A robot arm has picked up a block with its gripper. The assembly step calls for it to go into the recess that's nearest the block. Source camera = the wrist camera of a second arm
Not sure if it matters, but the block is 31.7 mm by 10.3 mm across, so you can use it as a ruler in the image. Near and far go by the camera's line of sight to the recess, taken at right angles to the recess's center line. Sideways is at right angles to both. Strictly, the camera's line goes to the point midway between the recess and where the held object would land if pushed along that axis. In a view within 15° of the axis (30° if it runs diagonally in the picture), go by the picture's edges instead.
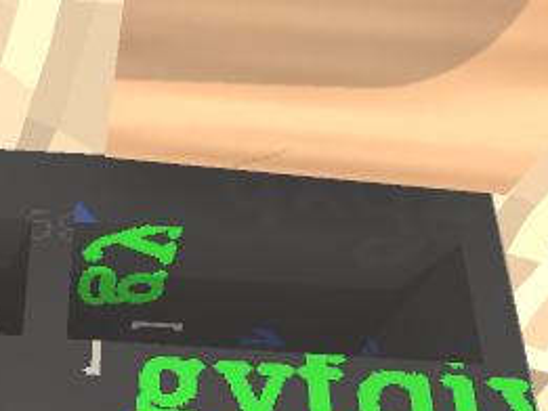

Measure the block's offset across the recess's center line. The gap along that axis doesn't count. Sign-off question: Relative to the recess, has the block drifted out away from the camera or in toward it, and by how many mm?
Out away from the camera, 12.0 mm
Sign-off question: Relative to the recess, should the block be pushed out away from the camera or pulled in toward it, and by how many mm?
In toward the camera, 12.0 mm
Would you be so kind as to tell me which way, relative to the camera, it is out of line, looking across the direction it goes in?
Away from the camera
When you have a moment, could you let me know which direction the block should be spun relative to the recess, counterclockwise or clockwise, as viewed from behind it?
Counterclockwise
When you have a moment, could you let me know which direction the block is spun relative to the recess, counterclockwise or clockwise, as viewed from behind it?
Clockwise
